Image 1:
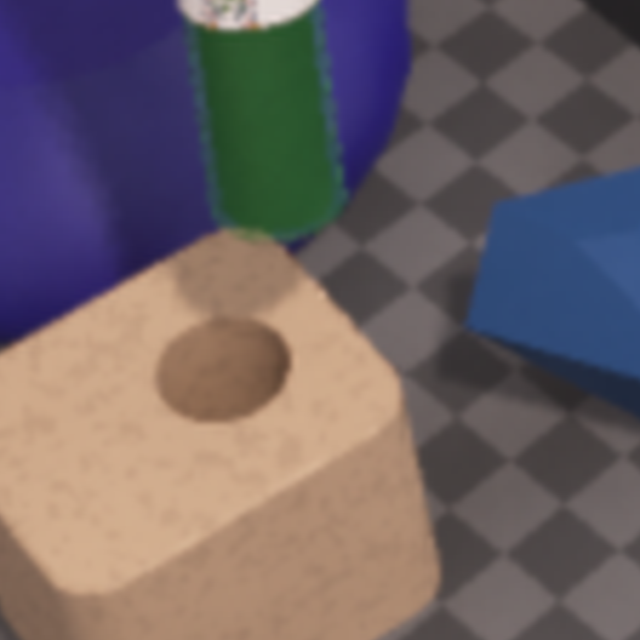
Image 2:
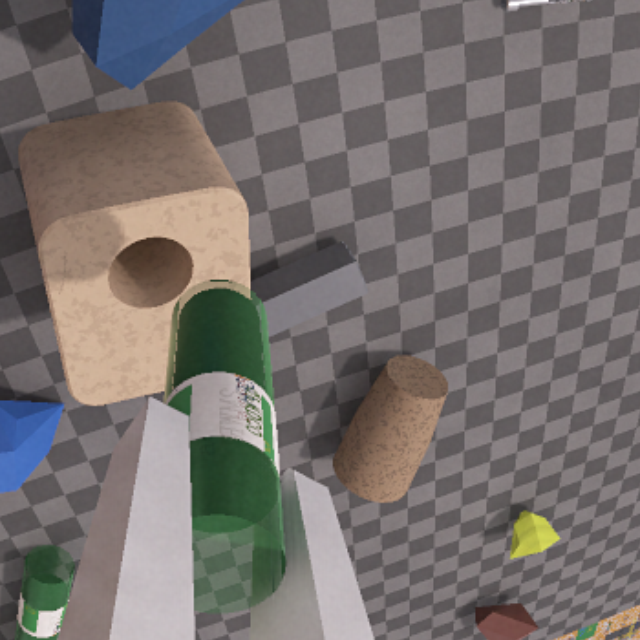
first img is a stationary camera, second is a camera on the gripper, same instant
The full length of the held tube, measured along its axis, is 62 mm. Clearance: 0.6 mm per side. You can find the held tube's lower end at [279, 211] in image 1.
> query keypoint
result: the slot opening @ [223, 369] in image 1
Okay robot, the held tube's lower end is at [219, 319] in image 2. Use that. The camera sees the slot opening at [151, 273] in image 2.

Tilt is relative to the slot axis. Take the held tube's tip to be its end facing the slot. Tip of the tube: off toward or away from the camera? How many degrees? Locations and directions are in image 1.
Toward, 18°
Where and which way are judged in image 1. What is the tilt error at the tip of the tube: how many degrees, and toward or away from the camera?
18° toward the camera
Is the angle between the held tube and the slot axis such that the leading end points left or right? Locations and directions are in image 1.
Left
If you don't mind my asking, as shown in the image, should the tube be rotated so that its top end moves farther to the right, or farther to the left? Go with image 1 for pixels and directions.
Its top end should move 5° farther to the left.
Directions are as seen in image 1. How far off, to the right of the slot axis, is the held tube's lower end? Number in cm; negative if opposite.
1.2
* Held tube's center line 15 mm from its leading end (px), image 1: [265, 108]
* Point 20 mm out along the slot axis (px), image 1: [197, 273]
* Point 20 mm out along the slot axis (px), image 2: [173, 333]
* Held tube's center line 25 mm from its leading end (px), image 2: [218, 398]
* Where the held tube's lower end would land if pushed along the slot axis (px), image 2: [178, 227]
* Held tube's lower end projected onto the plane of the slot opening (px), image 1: [315, 361]
